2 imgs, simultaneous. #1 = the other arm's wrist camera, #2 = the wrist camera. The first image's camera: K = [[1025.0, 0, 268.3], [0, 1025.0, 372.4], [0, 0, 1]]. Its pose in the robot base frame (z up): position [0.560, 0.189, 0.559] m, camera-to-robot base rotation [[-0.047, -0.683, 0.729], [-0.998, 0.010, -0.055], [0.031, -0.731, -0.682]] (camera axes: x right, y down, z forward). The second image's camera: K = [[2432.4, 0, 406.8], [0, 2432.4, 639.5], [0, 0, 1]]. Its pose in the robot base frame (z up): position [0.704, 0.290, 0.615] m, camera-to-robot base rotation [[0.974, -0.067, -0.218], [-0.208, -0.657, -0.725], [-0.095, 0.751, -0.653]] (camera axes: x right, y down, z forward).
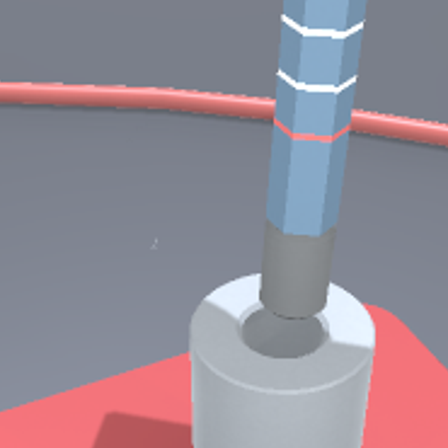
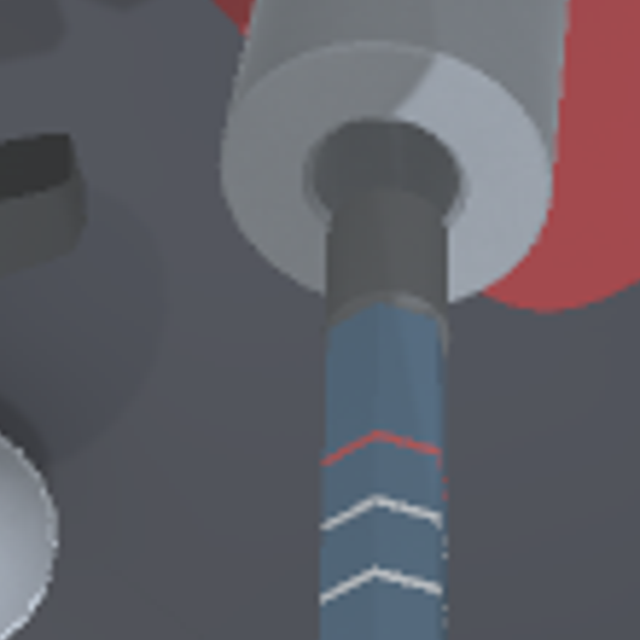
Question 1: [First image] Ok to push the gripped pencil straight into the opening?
No. Tilt the gripped pencil's rear end 2° left and 5° closer to the camera, pivoting on its leading end. Shift the gripped pencil 1.1 mm left. Then push it straight in.
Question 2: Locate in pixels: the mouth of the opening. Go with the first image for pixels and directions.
(283, 327)
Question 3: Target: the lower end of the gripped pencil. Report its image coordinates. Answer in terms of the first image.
(292, 304)
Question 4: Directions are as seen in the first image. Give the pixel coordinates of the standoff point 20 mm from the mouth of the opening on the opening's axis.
(289, 202)
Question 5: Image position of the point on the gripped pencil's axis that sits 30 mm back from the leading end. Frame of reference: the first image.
(315, 89)
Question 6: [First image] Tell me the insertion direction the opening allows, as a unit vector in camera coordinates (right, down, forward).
[-0.03, 0.73, 0.68]
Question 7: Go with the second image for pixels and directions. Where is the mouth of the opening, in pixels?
(384, 185)
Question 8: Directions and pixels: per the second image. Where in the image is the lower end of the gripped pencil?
(387, 227)
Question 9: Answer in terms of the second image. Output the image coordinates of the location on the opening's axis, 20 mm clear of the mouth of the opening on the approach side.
(355, 364)
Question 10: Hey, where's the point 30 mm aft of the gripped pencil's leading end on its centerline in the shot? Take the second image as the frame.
(385, 526)
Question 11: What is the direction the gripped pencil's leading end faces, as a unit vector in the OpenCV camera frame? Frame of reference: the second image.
[0.00, -0.77, 0.63]
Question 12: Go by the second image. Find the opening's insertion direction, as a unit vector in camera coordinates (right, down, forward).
[0.09, -0.75, 0.65]
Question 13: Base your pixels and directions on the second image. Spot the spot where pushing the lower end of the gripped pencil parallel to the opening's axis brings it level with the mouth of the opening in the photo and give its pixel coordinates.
(392, 196)
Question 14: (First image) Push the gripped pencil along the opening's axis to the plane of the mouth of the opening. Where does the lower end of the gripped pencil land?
(291, 325)
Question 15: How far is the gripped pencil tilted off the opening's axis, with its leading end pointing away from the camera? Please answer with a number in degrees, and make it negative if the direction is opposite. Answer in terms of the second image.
-1
